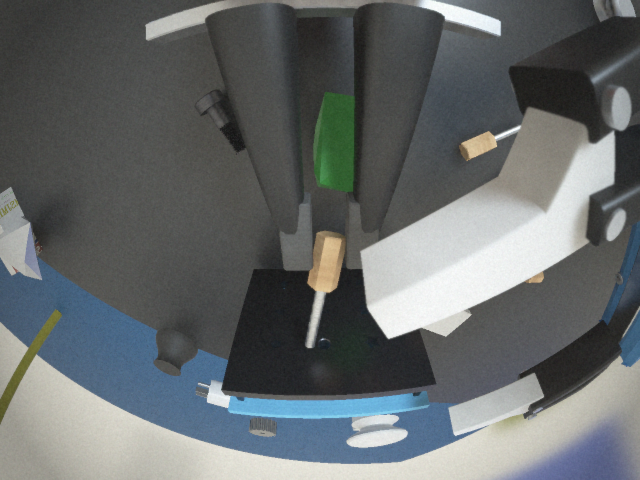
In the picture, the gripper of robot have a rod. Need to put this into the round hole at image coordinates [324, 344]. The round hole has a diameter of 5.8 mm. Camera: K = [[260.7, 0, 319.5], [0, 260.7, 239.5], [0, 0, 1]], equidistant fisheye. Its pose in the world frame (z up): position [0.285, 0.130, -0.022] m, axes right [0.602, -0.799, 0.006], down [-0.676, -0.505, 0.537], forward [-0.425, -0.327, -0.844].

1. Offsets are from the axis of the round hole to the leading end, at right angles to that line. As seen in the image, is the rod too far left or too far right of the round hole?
Too far left

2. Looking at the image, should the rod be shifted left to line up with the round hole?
No

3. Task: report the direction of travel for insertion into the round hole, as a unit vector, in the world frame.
[-0.78, -0.62, 0.00]

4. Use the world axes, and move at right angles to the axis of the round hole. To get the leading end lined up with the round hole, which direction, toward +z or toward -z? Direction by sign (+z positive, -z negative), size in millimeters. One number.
-6

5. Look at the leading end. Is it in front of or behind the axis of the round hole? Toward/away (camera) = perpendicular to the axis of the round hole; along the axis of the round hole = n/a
in front

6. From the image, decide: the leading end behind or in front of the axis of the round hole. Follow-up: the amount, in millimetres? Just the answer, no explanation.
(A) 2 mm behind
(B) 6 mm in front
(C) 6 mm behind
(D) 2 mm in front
B

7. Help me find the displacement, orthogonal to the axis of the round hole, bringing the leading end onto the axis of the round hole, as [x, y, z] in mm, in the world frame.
[3.9, -4.9, -6.3]

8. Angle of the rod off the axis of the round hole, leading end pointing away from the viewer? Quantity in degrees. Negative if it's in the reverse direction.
-18

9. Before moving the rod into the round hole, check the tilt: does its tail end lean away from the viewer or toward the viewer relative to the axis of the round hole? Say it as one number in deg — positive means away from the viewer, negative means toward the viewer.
+18

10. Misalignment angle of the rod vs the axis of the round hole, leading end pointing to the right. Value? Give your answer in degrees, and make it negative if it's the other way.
-13
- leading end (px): (309, 345)
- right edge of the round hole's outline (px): (330, 343)
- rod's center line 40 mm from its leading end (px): (327, 259)
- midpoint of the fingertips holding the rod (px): (329, 261)
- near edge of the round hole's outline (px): (324, 349)
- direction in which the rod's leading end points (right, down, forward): [-0.18, 0.95, 0.24]
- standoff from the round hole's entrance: 9 mm
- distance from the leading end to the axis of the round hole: 9 mm
